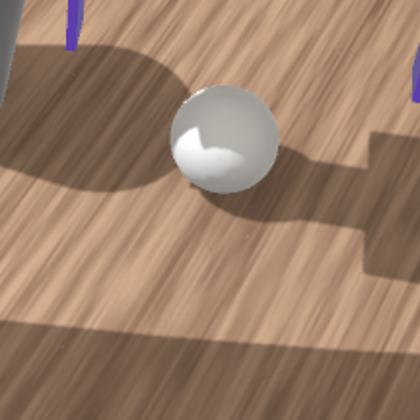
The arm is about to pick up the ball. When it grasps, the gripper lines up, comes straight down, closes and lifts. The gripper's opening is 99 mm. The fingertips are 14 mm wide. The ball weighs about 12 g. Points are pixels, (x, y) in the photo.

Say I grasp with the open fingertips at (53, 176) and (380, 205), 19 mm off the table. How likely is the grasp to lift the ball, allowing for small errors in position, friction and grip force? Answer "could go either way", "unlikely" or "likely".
unlikely
